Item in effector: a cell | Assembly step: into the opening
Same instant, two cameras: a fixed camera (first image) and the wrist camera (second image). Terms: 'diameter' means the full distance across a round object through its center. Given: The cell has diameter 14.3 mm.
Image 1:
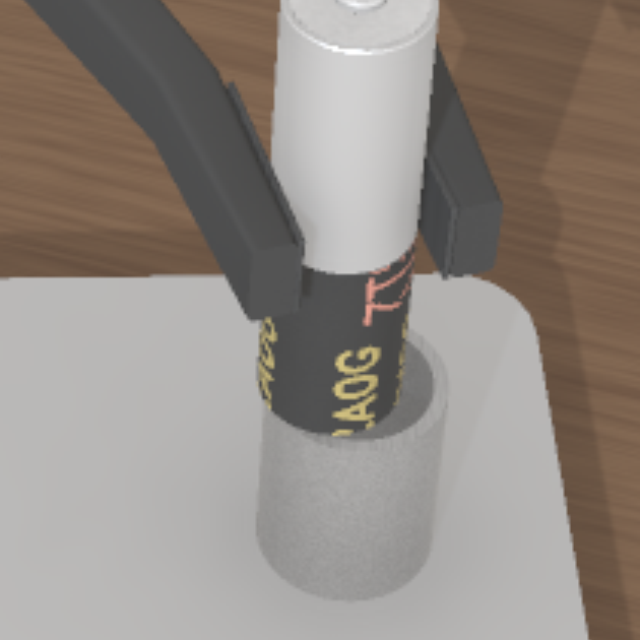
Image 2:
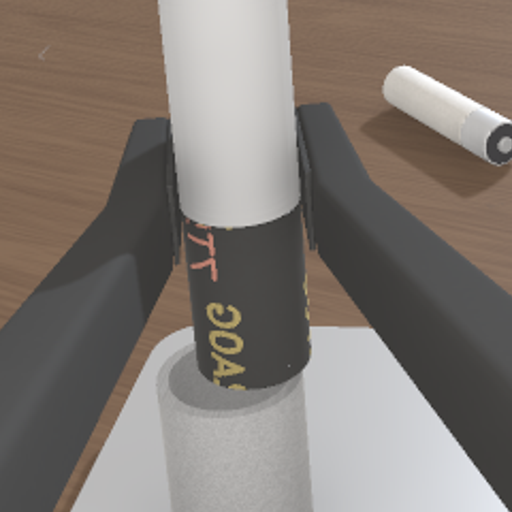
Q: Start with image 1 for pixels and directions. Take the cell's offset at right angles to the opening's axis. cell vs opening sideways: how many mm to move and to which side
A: 2.7 mm, right

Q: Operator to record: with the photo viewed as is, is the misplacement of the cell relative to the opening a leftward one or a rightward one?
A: Leftward

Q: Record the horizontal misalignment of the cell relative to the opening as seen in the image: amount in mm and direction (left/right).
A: 2.7 mm left

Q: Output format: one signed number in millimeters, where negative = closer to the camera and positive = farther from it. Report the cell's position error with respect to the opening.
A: -1.8

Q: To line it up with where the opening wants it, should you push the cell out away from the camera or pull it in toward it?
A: Push out

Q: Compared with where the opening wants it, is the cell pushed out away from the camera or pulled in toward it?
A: Pulled in
